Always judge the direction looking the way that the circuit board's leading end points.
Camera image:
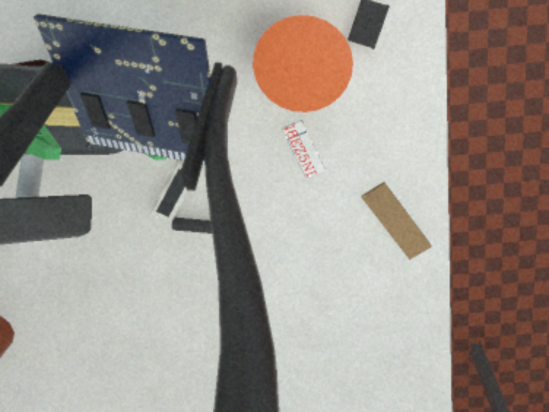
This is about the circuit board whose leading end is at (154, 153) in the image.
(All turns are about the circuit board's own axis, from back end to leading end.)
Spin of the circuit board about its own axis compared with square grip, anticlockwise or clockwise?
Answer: Clockwise
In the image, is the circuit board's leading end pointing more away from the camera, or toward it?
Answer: Away
